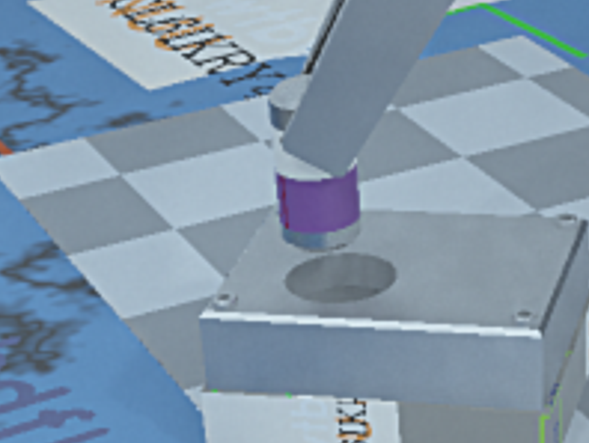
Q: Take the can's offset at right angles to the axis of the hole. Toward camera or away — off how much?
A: 5 mm away from the camera.
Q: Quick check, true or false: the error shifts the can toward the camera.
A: False
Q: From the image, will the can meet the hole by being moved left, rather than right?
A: No
